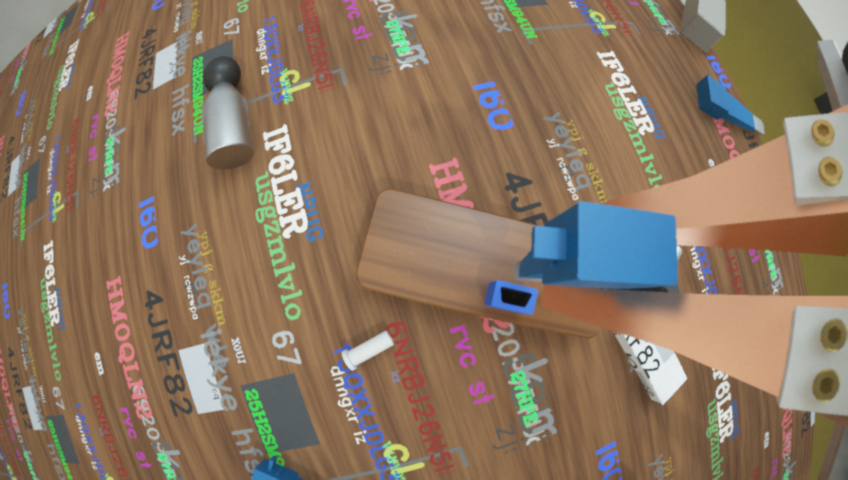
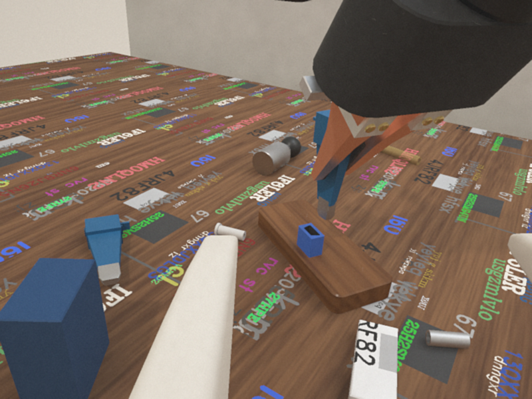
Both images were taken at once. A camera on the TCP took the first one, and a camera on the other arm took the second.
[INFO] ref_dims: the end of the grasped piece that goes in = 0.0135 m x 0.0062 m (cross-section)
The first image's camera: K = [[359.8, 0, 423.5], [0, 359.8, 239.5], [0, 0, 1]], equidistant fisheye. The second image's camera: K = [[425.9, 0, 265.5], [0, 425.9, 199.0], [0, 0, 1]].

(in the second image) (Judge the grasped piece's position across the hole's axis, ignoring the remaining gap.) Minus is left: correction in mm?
-8 mm
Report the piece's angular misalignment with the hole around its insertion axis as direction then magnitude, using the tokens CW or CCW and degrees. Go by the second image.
CCW 8.8
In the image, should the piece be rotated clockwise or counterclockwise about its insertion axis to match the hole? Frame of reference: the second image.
clockwise
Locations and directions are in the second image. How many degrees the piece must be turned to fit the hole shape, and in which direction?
8.8° clockwise
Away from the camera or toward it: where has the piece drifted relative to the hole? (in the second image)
Away from it
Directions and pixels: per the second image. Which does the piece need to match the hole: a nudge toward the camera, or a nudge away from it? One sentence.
It needs a nudge toward the camera.
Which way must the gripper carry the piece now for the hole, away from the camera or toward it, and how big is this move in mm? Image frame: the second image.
Toward the camera, 6 mm.
